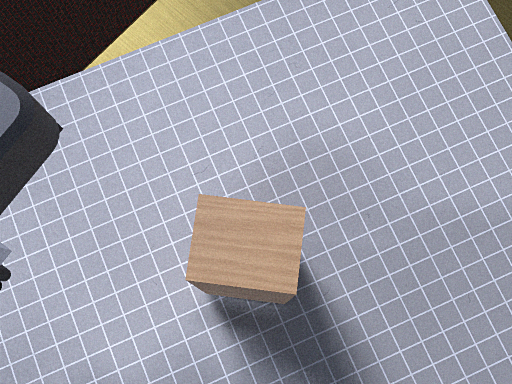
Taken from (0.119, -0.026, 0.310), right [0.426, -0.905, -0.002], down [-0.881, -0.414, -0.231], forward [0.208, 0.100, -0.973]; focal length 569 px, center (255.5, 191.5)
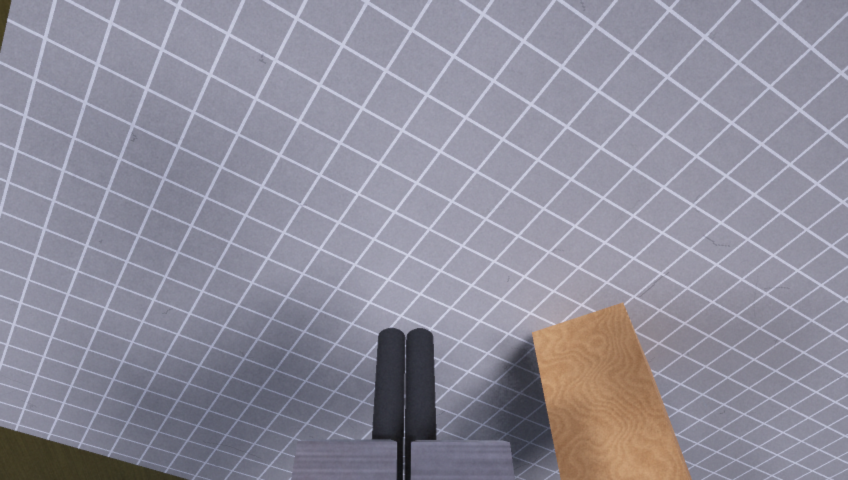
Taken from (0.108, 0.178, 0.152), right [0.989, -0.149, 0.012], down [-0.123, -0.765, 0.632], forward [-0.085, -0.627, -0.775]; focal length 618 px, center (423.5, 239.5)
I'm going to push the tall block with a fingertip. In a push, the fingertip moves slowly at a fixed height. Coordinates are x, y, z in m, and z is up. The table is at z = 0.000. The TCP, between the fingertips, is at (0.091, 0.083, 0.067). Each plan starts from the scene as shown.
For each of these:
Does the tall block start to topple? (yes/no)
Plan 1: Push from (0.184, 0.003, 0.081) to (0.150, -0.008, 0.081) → yes
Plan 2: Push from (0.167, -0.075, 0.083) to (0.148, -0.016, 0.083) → yes
